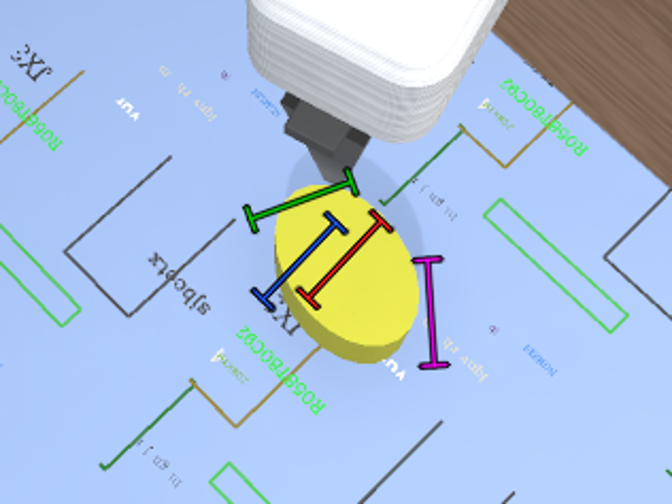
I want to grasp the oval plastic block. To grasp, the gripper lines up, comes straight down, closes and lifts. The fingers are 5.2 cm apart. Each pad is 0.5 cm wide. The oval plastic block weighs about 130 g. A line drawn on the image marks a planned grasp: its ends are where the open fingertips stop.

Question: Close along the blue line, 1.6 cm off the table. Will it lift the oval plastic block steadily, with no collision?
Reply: No.
